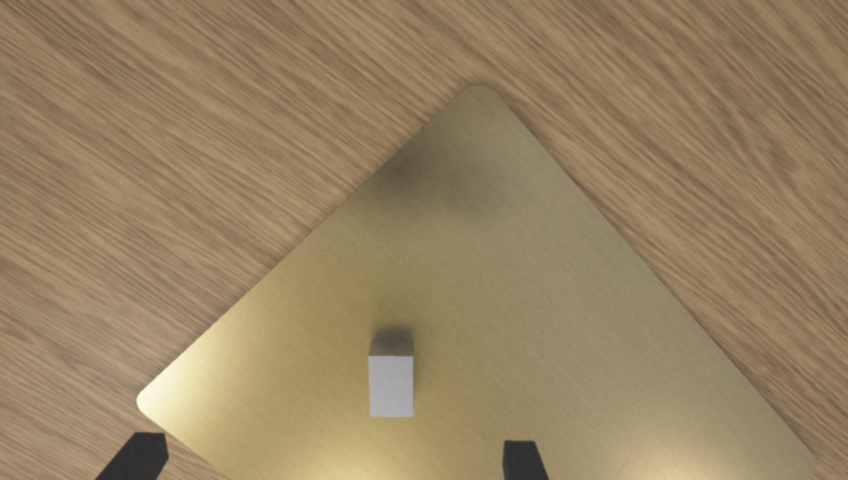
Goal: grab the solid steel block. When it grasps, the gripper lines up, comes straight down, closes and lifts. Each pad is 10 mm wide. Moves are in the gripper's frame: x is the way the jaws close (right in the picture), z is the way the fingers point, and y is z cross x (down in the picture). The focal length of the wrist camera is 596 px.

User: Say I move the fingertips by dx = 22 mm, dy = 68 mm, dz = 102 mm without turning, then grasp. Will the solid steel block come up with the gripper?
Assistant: No.

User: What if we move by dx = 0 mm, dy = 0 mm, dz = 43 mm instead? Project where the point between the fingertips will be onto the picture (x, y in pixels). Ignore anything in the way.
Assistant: [353, 367]

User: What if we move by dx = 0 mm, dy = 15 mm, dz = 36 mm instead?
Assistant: [351, 413]

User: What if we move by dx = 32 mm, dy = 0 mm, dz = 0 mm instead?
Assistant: [443, 452]
